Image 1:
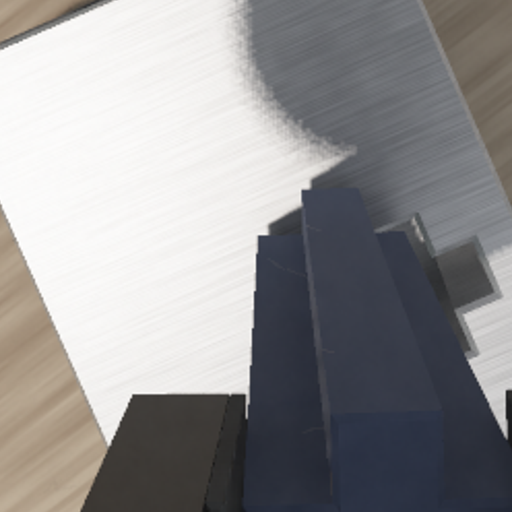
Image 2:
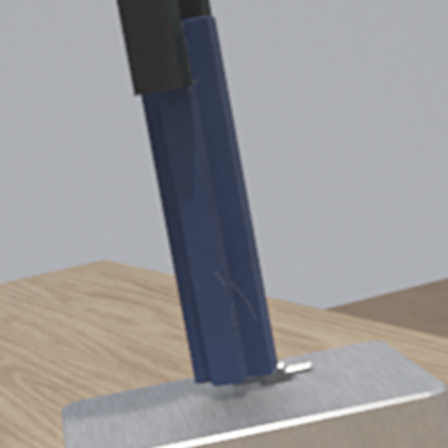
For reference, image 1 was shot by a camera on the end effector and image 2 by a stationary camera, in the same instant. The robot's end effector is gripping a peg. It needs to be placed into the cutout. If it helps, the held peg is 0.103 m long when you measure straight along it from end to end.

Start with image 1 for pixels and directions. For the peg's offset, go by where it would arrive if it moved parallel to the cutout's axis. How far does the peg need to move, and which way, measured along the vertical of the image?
6.8 mm toward the bottom

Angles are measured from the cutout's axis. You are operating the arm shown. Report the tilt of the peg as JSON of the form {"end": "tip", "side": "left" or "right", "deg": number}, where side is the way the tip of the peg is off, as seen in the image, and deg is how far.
{"end": "tip", "side": "left", "deg": 2}

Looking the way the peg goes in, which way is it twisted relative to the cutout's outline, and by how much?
Clockwise, 22°

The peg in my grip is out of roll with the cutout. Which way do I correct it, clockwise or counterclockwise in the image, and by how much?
Counterclockwise, by 22°.

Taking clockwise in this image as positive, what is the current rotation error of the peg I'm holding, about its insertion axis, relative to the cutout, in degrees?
+22°

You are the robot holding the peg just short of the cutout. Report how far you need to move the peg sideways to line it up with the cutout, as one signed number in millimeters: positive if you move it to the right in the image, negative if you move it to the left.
+13.9 mm
